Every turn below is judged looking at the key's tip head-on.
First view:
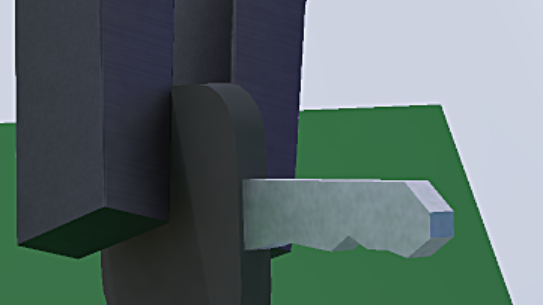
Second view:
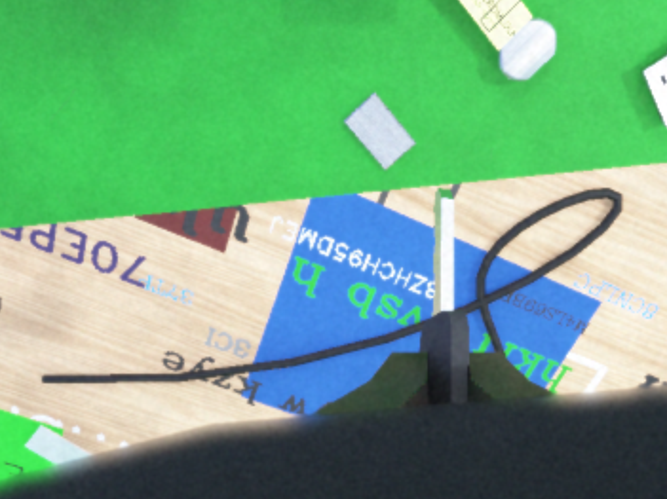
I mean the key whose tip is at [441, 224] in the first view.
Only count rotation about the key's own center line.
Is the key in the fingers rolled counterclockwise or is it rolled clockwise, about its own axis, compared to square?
counterclockwise
